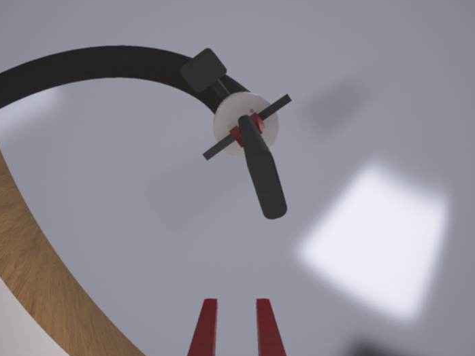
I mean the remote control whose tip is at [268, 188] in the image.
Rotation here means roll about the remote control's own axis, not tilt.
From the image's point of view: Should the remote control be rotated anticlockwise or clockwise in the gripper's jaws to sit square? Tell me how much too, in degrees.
18° anticlockwise
